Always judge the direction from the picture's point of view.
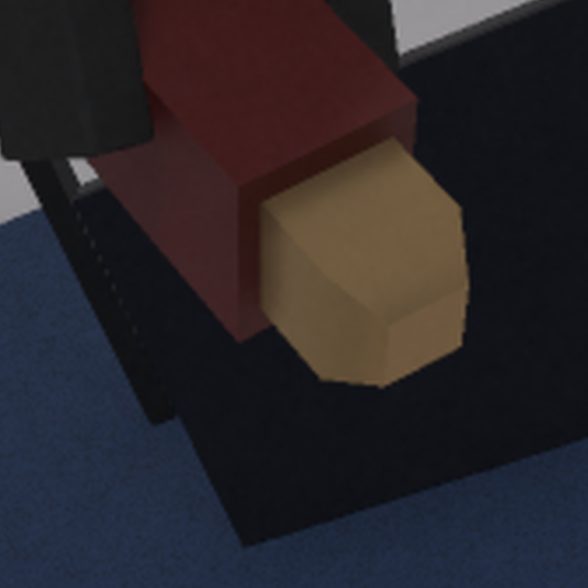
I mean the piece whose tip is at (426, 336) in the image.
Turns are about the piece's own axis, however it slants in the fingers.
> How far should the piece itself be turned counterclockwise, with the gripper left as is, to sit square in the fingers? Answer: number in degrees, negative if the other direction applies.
-17
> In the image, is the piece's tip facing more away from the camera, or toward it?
toward
